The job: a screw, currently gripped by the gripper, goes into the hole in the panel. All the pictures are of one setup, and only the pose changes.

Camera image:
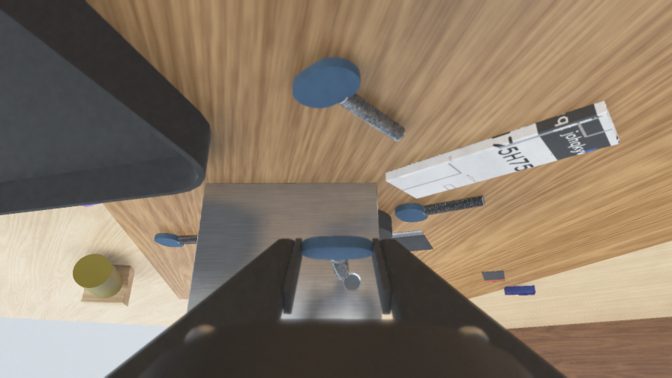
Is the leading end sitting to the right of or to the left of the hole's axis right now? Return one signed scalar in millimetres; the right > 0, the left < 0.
-4.2
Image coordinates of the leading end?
(341, 272)
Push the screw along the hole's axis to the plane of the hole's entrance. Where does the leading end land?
(342, 280)
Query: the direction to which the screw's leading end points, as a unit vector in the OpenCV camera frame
[0.05, 0.39, 0.92]
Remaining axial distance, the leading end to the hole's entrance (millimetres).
Unclear when looking along the axis: about 2 to 22 mm. A side view would help.

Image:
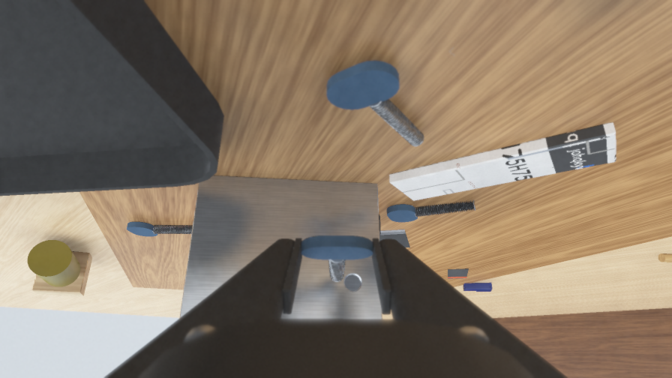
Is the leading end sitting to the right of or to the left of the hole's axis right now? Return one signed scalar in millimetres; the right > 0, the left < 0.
-8.5
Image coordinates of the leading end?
(337, 274)
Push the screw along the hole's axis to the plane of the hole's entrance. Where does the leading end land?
(333, 280)
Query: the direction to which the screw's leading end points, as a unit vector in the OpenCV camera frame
[0.00, 0.40, 0.91]
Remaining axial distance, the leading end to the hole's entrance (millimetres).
Unclear when looking along the axis: about 1 to 20 mm. A side view would help.

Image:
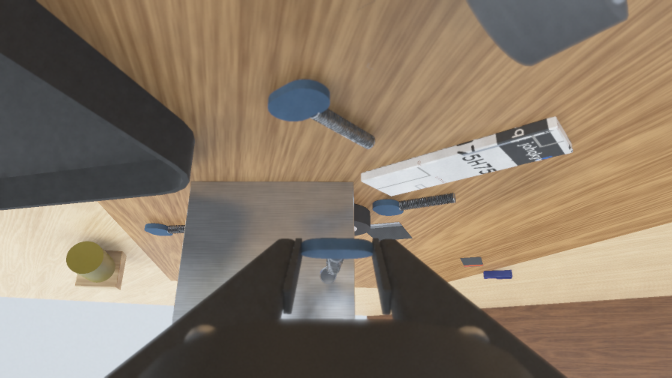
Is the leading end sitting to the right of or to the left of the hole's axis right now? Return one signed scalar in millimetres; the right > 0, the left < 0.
2.7
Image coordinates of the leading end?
(333, 267)
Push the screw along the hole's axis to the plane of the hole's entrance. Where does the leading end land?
(333, 277)
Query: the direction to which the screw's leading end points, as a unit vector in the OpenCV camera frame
[-0.04, 0.33, 0.94]
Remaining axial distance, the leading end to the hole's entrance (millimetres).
Unclear when looking along the axis: about 15 to 35 mm. A side view would help.

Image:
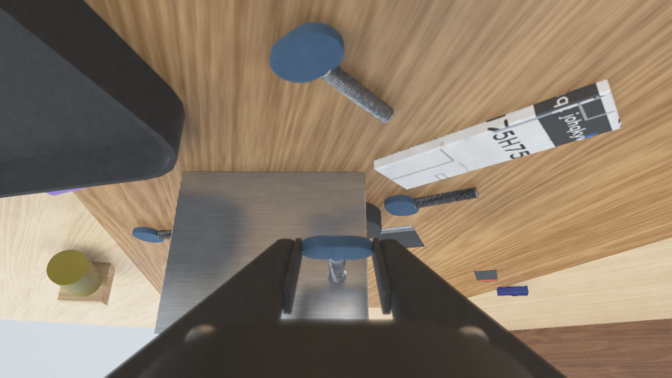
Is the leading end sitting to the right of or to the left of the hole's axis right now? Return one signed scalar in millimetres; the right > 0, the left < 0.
0.0
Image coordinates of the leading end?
(337, 274)
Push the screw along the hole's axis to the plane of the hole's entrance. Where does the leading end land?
(337, 276)
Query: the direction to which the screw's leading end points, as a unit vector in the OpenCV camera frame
[0.00, 0.40, 0.91]
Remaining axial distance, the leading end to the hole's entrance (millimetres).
Unclear when looking along the axis: about 0 to 9 mm. A side view would help.

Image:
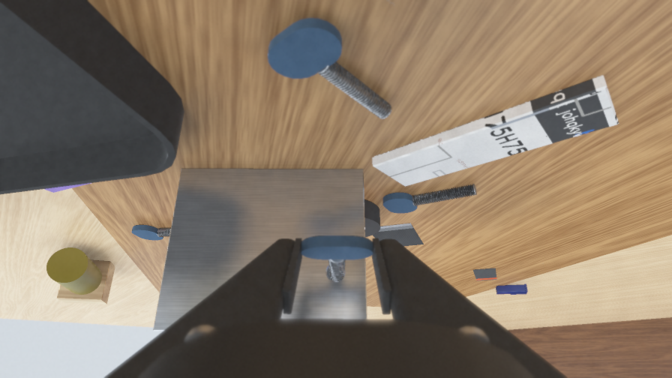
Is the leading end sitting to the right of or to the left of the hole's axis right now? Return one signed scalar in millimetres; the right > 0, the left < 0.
0.6
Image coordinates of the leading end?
(337, 274)
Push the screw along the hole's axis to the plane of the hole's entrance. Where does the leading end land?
(337, 276)
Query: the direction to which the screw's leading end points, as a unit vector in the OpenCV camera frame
[0.00, 0.40, 0.91]
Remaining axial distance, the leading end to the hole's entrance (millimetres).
Unclear when looking along the axis: about 0 to 9 mm. A side view would help.

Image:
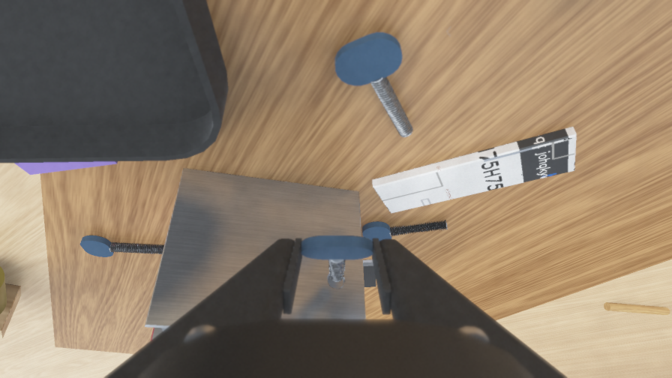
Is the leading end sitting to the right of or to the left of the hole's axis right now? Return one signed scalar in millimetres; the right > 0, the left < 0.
-2.1
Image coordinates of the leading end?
(337, 274)
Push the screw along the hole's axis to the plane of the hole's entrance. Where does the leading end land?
(331, 283)
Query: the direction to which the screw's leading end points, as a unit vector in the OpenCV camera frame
[0.00, 0.40, 0.91]
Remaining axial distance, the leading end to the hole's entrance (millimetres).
9.7 mm

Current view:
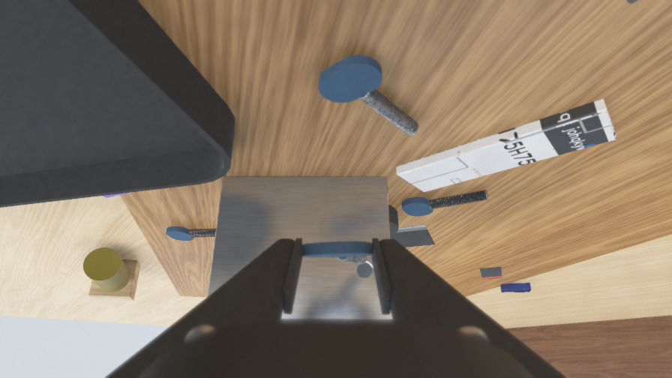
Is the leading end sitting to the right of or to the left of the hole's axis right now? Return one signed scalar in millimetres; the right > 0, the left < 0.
-3.2
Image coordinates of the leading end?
(360, 257)
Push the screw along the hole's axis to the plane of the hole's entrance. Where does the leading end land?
(357, 270)
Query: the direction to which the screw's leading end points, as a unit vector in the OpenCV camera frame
[0.24, 0.21, 0.95]
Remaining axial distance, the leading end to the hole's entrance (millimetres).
Unclear when looking along the axis: about 11 to 31 mm. A side view would help.

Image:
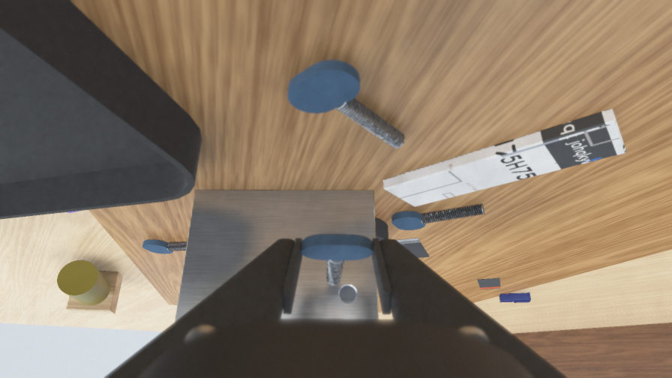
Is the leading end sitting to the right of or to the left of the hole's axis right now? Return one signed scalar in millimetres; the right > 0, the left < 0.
-5.9
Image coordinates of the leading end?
(333, 278)
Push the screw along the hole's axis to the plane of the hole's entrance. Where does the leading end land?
(333, 283)
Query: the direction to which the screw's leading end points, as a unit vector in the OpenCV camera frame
[-0.03, 0.44, 0.90]
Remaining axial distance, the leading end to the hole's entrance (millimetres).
Unclear when looking along the axis: about 0 to 16 mm. A side view would help.
